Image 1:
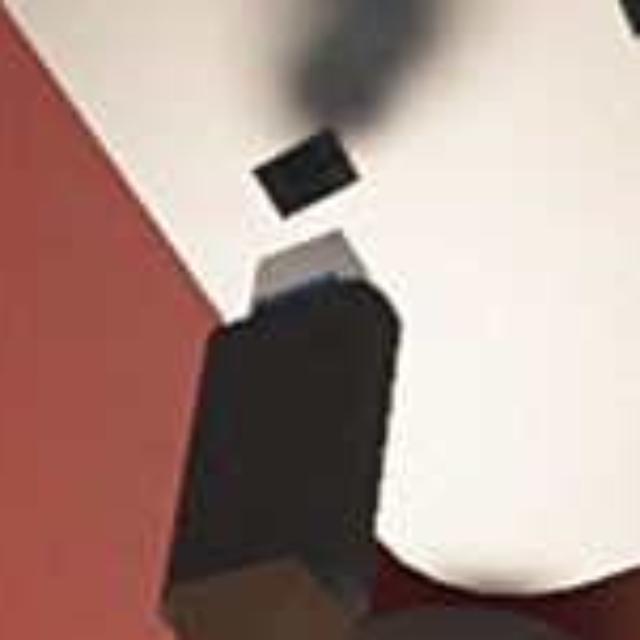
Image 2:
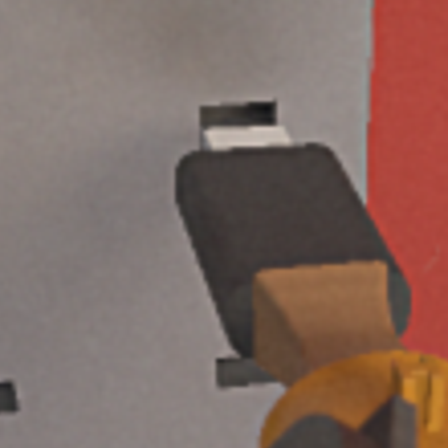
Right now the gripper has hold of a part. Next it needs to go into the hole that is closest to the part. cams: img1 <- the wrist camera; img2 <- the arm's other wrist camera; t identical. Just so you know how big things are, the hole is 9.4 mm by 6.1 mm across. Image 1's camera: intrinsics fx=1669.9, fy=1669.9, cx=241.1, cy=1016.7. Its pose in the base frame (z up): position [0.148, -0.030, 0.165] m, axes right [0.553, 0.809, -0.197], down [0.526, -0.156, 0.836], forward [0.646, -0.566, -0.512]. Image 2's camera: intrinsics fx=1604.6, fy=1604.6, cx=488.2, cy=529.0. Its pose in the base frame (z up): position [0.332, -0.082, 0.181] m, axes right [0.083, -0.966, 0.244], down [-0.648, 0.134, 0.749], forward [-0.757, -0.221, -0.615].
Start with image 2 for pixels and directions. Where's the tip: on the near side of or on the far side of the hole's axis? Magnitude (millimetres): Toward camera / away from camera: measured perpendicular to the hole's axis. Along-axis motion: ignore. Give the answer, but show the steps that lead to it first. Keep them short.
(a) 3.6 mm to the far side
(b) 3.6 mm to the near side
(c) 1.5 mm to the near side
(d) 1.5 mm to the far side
Image 2: tip at (243, 149), hole at (239, 124)
Image 1: tip at (314, 263), hole at (305, 175)
Let g be the gap along the axis, d the offset away from image 2's camera, and s the offset to the right in image 2
s ≈ -0.3 mm
In image 2 it looks 2.9 mm out along the axis: 0.59 g + 0.81 d = 2.9
In image 1 it looks 6.7 mm out along the axis: 0.54 g - 0.44 d + 0.71 s = 6.7
Solving: g = 9.9 mm, d = -3.6 mm
Final answer: b
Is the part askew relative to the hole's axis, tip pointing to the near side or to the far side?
Far side
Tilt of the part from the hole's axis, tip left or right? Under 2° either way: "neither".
Left
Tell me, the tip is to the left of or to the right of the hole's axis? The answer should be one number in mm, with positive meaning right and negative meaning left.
-0.3
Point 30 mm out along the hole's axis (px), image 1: (244, 375)
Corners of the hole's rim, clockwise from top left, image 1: (248, 170), (330, 125), (363, 180), (282, 222)
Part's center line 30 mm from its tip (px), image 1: (273, 527)
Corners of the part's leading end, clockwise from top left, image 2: (205, 129), (279, 125), (279, 169), (206, 174)
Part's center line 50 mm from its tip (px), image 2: (348, 376)
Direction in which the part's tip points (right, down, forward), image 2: [-0.31, -0.60, 0.73]
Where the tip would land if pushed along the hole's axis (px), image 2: (230, 101)
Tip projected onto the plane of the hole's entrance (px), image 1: (332, 201)
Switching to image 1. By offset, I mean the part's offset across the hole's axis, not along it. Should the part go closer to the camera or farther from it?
Closer
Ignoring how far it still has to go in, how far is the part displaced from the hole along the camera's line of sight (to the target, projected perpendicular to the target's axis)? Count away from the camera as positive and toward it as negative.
+1.7 mm
